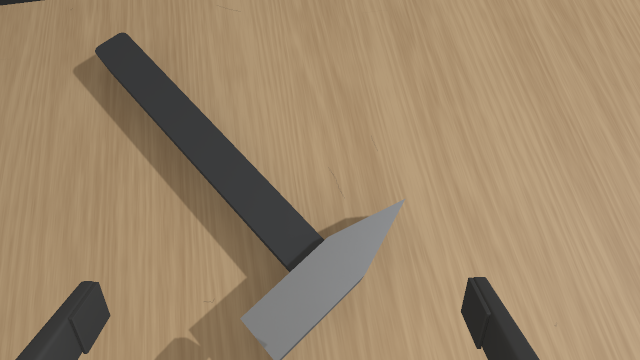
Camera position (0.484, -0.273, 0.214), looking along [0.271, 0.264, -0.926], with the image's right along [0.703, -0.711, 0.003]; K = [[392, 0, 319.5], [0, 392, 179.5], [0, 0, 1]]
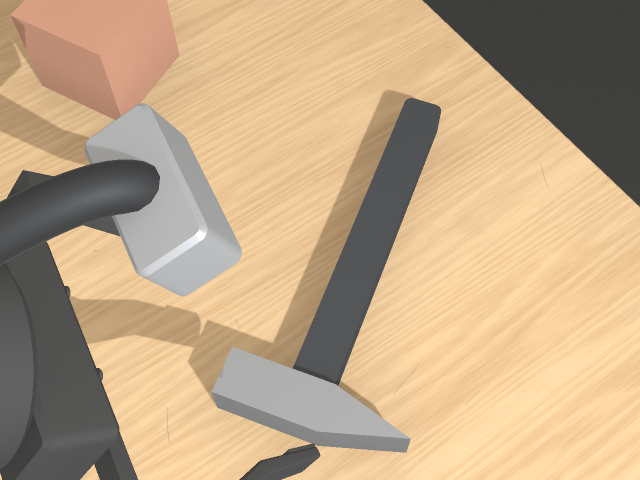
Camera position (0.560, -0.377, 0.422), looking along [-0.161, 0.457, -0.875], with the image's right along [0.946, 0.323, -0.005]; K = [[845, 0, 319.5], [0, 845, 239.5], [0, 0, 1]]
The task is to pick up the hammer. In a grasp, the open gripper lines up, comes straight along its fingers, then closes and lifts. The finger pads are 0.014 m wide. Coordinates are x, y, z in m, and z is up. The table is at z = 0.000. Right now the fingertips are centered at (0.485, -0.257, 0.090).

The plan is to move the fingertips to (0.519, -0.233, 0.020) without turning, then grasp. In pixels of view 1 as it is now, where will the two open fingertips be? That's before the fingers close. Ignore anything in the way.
(205, 228) and (418, 225)

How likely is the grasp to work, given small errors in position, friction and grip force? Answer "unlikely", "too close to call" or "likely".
unlikely
